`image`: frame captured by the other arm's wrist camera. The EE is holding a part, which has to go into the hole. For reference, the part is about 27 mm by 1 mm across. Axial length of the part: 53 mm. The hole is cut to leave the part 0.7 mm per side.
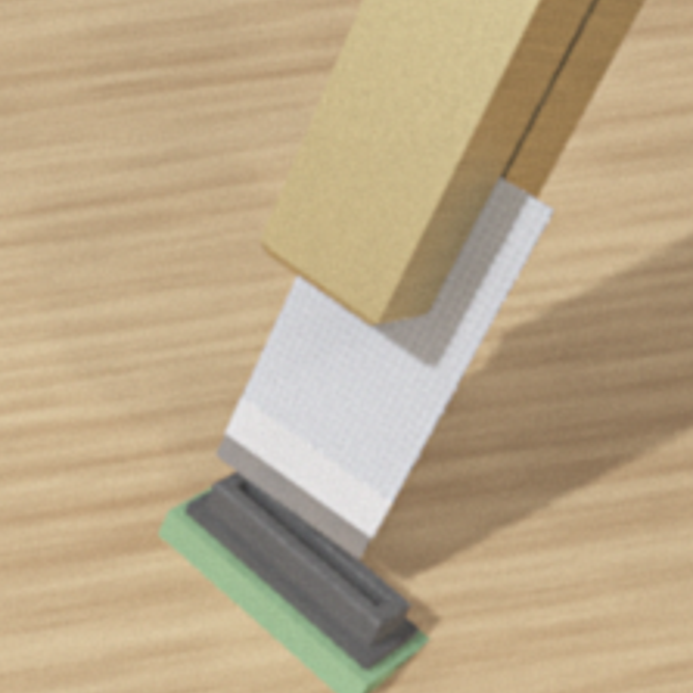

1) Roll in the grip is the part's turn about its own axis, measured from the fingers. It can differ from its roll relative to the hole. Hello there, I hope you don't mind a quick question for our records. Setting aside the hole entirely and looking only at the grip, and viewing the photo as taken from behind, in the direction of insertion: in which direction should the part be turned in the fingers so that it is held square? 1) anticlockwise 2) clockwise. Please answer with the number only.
2
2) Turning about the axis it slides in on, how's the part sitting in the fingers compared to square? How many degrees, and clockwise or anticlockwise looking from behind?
4 degrees anticlockwise
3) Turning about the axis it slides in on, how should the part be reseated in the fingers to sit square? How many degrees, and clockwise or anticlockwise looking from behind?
4 degrees clockwise
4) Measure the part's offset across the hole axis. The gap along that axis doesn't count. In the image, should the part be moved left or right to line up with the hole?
Right
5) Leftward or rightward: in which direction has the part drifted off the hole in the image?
Leftward
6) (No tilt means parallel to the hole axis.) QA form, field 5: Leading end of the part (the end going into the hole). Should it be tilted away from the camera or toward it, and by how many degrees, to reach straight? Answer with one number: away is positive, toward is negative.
14°
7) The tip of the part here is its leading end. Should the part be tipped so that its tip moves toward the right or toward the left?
Its tip should move toward the right.
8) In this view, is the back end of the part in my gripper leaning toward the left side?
No
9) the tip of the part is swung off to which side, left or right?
left
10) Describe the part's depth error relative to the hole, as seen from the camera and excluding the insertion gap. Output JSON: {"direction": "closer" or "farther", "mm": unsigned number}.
{"direction": "farther", "mm": 3.0}
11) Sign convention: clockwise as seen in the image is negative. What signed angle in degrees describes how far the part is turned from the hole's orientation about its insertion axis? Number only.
5
